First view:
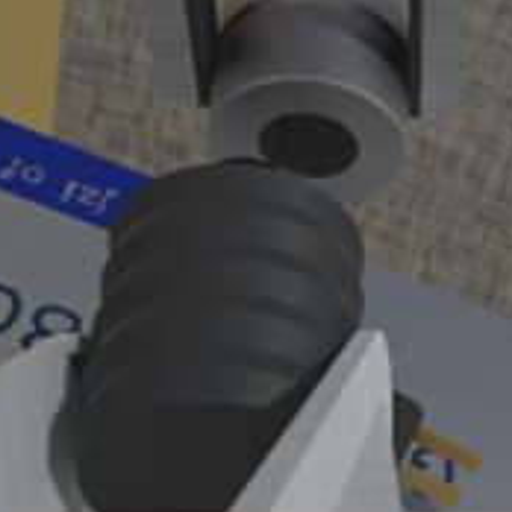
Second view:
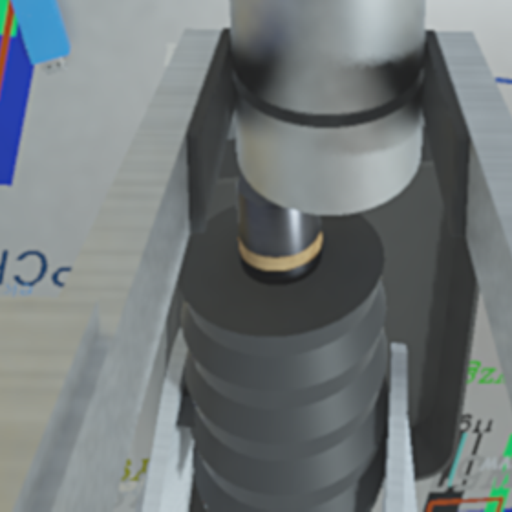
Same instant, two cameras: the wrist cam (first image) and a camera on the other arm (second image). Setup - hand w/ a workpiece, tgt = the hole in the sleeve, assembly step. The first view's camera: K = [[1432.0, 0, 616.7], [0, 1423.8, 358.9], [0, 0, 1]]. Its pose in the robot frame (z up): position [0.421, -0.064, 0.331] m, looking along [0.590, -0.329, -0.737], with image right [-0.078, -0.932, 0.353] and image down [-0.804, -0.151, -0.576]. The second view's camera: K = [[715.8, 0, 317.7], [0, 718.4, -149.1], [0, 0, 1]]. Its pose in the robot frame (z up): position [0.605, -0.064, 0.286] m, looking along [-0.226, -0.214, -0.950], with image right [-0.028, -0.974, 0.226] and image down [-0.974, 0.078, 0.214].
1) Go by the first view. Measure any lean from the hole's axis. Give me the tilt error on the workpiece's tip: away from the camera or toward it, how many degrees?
Away from the camera, 9°
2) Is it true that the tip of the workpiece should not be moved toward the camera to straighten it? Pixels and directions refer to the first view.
No
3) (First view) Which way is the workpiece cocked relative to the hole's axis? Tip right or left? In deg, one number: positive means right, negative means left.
-1
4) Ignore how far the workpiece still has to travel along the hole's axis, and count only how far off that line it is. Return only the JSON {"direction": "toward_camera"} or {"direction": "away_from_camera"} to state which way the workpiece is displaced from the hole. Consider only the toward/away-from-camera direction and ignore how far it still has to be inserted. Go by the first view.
{"direction": "away_from_camera"}
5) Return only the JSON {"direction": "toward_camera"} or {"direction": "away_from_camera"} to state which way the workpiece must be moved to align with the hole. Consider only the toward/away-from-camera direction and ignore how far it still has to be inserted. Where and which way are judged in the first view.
{"direction": "toward_camera"}
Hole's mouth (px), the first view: (308, 146)
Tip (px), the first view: (245, 190)
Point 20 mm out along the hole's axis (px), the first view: (297, 281)
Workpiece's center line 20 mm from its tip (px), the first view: (233, 313)
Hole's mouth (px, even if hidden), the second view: (328, 146)
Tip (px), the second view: (277, 180)
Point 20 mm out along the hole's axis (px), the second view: (329, 267)
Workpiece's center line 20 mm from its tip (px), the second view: (284, 314)
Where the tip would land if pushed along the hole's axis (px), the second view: (275, 140)
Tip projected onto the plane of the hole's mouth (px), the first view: (249, 150)
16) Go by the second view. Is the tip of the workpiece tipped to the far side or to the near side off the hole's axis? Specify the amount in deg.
9° to the far side
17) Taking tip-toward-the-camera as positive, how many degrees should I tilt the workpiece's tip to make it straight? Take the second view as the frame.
9 degrees
